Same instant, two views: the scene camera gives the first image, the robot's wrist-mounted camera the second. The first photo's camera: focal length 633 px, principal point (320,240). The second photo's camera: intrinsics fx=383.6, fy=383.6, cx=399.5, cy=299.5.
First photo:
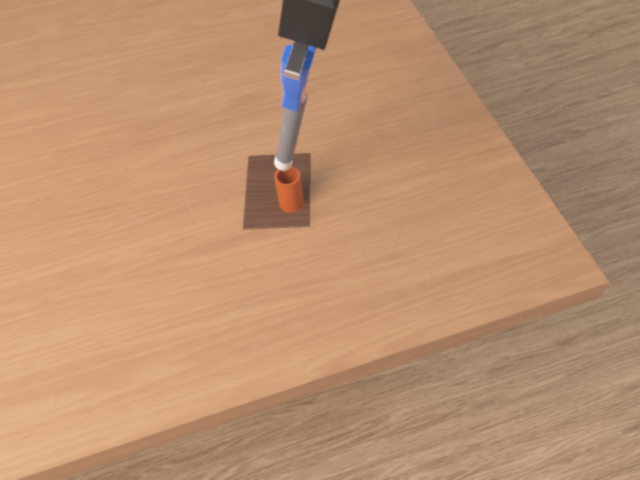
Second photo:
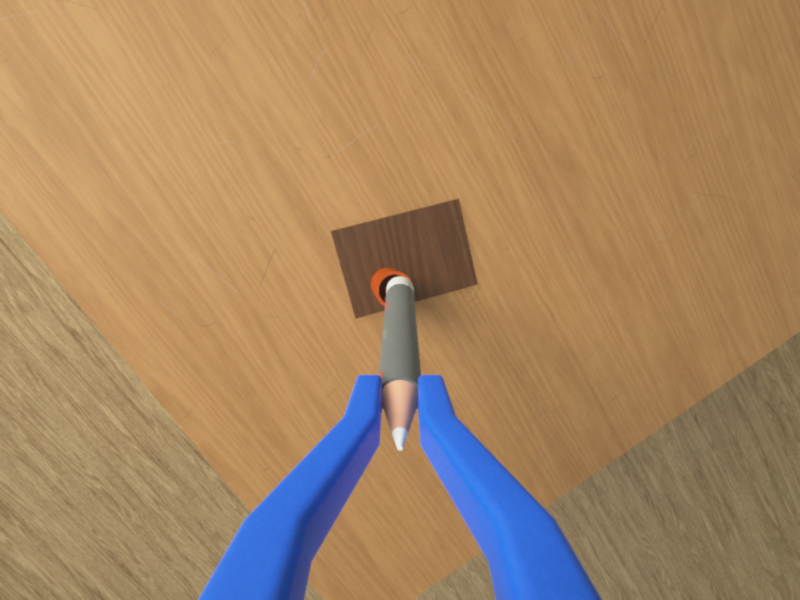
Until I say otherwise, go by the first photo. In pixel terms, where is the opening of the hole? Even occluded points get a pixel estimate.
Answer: (287,175)
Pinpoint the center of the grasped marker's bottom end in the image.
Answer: (283,163)
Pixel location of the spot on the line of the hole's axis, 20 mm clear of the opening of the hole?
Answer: (284,161)
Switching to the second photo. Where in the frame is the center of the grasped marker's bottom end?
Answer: (400,288)
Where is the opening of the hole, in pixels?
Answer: (394,290)
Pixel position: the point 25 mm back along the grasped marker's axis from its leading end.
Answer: (400,305)
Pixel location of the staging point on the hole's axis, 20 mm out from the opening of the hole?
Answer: (398,294)
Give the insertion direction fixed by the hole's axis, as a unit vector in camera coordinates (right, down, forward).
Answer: [-0.14, -0.13, 0.98]
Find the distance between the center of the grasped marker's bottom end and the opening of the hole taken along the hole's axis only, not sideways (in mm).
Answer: 15.0
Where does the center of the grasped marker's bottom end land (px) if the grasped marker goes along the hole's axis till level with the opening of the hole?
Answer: (396,285)
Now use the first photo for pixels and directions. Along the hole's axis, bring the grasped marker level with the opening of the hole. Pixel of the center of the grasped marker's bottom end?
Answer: (284,174)
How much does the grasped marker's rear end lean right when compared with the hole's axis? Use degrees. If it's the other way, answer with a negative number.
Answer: 11
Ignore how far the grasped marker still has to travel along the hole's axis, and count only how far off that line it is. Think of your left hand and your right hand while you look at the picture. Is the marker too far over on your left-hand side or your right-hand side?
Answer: It's too far over on the left-hand side.
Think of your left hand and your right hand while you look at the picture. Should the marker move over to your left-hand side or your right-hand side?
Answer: It should move over to the right-hand side.
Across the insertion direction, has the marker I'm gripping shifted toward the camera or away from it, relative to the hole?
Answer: It has shifted away from the camera.
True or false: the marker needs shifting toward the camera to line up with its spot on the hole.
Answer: True
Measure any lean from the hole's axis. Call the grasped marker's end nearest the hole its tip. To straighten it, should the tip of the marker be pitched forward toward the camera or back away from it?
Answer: The tip should be pitched forward toward the camera.
